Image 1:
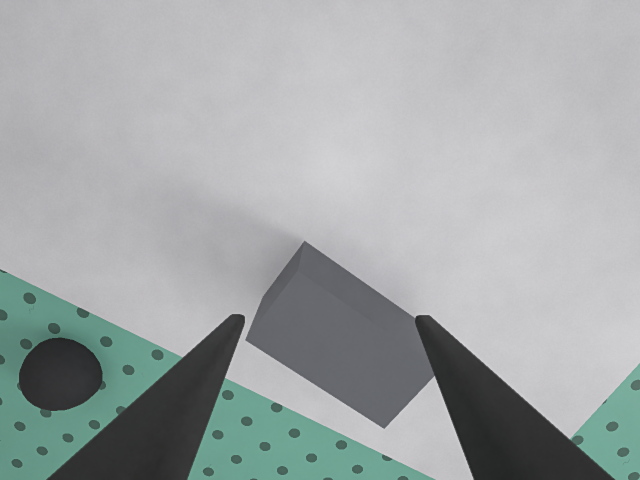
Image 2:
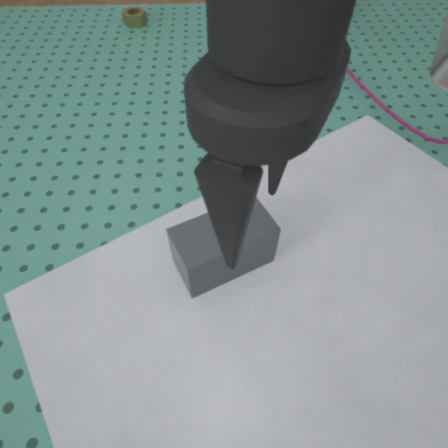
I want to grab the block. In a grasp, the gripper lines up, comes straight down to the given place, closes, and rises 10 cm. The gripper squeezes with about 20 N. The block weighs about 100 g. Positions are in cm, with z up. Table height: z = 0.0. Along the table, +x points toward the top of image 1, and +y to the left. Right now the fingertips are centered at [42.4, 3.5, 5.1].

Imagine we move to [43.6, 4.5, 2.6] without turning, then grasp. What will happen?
It slips out as the fingers close.
